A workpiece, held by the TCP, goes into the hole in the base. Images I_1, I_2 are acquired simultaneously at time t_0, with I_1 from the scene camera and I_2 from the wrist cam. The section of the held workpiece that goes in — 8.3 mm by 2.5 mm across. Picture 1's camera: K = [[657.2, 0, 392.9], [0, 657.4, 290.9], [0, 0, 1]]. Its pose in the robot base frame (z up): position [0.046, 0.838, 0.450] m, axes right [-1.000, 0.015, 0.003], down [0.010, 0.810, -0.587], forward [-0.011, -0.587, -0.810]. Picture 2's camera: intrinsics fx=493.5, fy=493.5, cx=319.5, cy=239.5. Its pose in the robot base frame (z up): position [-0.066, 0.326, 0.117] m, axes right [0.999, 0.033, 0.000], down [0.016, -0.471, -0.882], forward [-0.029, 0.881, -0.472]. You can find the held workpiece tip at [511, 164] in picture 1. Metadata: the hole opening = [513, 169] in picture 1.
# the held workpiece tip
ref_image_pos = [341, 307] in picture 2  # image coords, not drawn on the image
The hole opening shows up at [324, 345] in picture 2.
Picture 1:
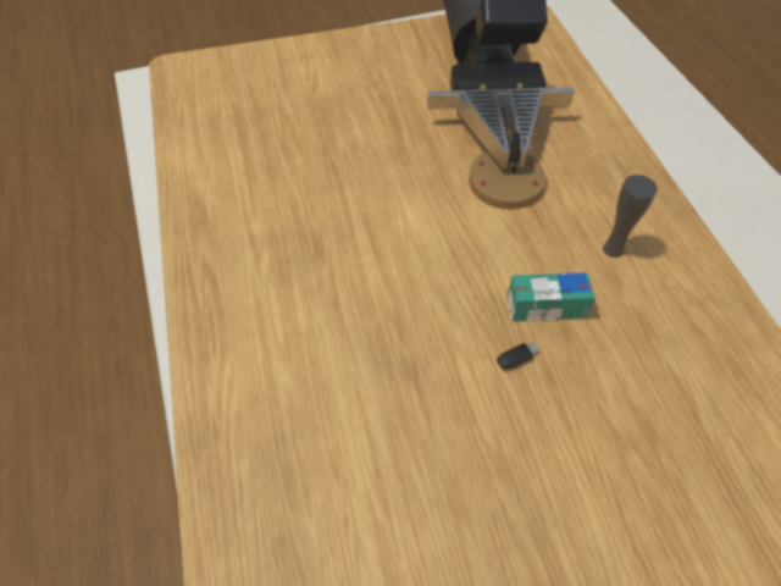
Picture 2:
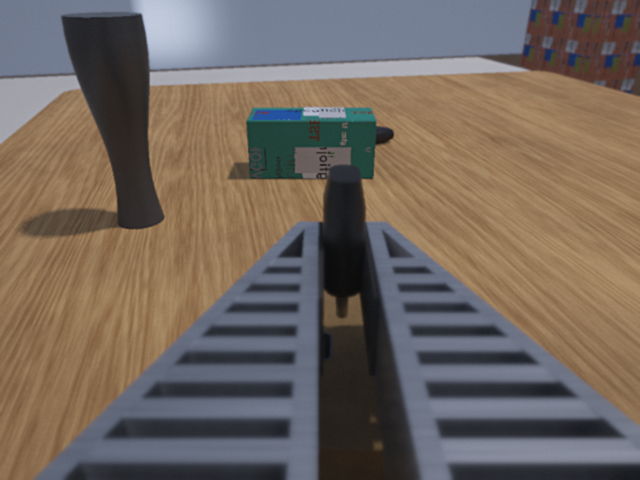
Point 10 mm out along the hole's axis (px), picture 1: [515, 160]
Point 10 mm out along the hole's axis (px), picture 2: [324, 309]
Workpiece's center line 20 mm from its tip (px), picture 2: [343, 226]
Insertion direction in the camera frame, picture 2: [0.00, 0.88, 0.47]
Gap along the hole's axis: 8.7 mm
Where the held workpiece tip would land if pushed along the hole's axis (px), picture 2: [340, 338]
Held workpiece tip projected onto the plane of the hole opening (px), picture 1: [509, 171]
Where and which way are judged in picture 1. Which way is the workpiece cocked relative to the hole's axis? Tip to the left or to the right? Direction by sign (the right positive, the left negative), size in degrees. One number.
0
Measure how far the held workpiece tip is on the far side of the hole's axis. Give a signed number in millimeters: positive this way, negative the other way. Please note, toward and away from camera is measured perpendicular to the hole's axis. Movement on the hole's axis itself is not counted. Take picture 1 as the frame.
-3.5
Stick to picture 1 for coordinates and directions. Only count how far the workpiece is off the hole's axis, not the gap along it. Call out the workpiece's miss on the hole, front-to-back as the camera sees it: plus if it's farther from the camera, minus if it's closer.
-3.5 mm
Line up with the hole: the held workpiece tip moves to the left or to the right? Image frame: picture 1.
Right
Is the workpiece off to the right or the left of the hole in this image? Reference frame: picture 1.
The left
